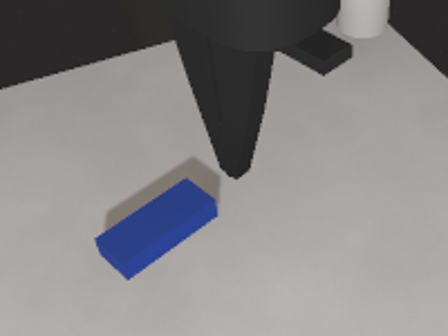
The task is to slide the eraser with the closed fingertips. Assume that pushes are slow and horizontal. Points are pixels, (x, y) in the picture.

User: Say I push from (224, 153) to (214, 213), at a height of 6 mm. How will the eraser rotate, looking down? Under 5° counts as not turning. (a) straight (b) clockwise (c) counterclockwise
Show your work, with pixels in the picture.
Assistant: In the picture, it goes mostly down.
The center of mass is at (158, 226).
The push's line passes right of the center of mass.
Pushing down, right of the center of mass, turns it clockwise.
Answer: b
